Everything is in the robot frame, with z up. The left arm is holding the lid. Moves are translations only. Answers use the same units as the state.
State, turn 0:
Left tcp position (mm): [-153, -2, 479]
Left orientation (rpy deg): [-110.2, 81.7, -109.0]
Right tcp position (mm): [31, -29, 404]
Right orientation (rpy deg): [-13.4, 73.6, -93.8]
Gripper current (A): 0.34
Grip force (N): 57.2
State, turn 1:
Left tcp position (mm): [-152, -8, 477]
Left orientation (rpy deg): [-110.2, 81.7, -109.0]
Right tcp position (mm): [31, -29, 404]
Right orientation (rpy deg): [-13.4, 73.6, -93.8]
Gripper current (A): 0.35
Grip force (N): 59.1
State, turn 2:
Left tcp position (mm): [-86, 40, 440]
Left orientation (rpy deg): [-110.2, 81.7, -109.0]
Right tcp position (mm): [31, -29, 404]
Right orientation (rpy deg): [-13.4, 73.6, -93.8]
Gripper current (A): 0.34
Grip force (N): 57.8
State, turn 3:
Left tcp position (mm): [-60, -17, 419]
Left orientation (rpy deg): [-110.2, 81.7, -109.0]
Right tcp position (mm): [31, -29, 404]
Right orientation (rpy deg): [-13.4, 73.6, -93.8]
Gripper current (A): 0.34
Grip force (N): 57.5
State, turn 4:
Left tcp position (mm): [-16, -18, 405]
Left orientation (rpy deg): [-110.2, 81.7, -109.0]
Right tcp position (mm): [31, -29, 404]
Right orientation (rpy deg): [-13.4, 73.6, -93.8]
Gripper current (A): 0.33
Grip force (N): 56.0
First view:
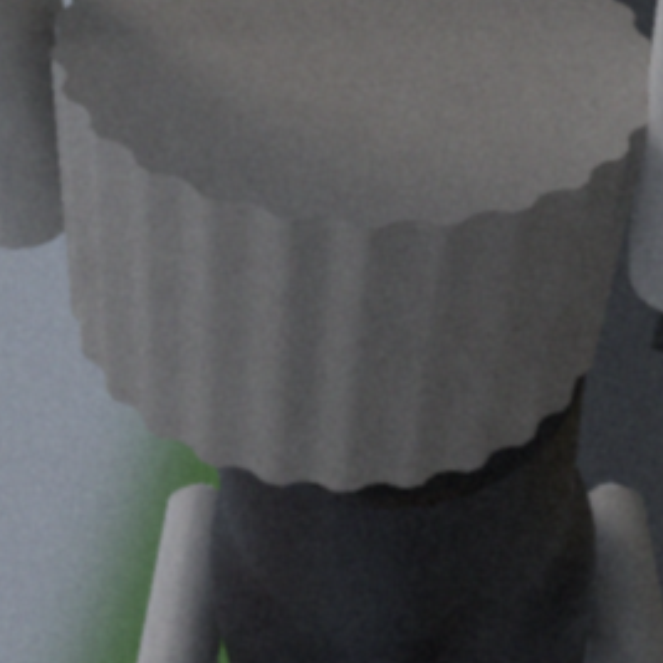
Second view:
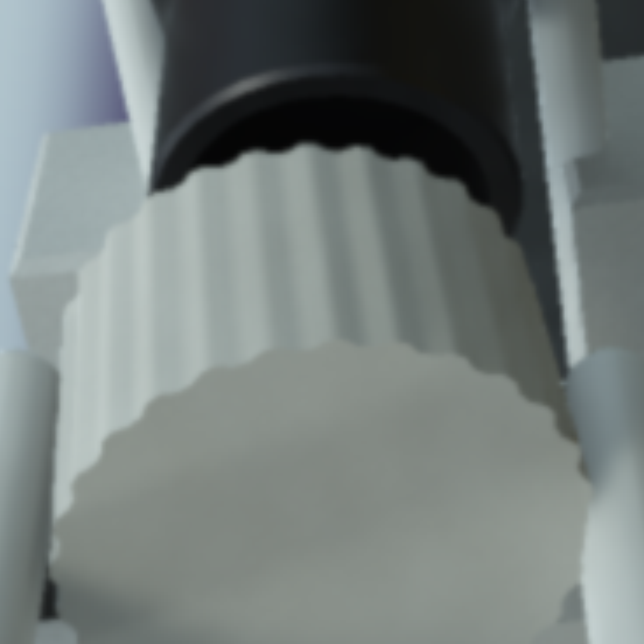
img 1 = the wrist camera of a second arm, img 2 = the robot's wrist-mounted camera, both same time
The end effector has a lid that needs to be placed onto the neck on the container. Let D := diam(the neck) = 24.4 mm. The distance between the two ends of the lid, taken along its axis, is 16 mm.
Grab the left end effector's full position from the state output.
[-16, -18, 405]

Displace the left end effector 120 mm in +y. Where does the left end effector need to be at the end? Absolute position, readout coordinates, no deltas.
[-16, 102, 405]
